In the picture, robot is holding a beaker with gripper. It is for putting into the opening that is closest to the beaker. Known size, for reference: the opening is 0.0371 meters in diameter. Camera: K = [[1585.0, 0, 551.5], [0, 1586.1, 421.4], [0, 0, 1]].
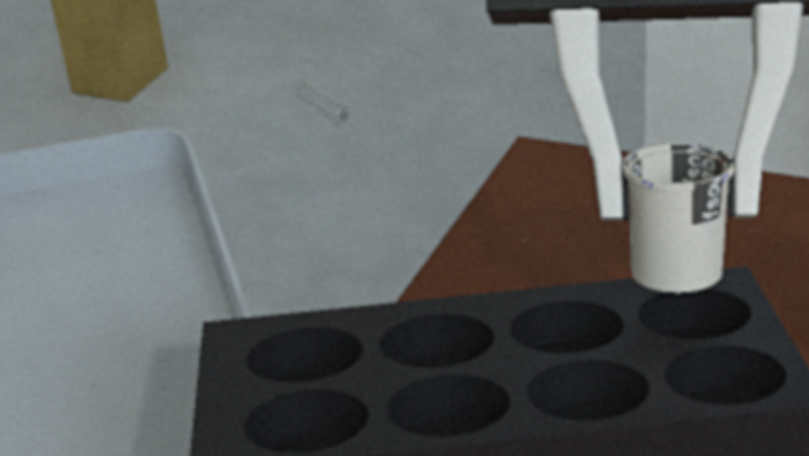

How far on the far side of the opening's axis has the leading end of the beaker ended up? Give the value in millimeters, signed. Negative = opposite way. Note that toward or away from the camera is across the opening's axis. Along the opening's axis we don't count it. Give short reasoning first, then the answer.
Leading end at [676, 272], opening at [694, 312]
Gap along the axis ≈ 12.9 mm
Pushed straight in, it lands at [676, 307]
Its miss has a component of 5.3 px away from the camera
Scale that way ≈ 1.38 px/mm
Offset = 5.3 / 1.38 = 3.8 mm
Answer: 3.8

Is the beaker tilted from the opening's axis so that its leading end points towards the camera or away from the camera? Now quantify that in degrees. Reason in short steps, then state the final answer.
If it were straight, the beaker would be seen about 65° from end-on
It's seen about 65° from end-on
Its rear end leans 65 - 65 = 0°
Answer: 0°
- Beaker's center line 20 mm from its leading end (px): [677, 214]
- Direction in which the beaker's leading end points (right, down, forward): [0.03, 0.86, 0.51]
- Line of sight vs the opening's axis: 63°
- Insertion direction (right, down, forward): [0.04, 0.86, 0.51]
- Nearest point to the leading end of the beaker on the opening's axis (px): [694, 277]
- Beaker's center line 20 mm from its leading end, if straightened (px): [676, 214]
